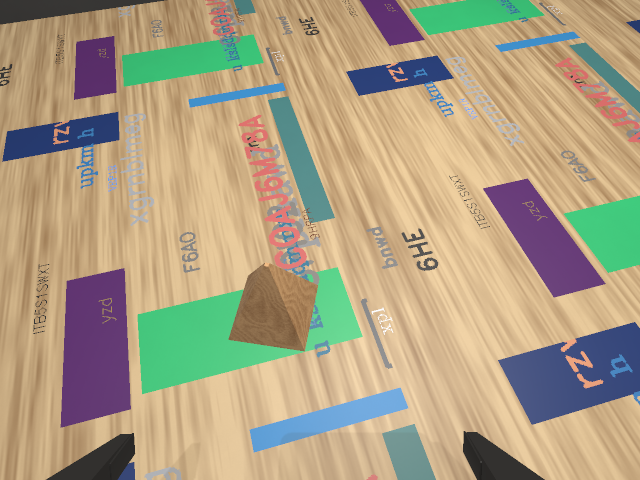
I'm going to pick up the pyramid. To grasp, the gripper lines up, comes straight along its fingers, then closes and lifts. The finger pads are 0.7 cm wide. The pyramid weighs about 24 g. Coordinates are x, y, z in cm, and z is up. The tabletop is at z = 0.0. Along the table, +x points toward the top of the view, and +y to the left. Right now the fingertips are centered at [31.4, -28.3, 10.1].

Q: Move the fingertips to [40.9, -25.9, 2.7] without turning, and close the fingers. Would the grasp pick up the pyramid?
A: No
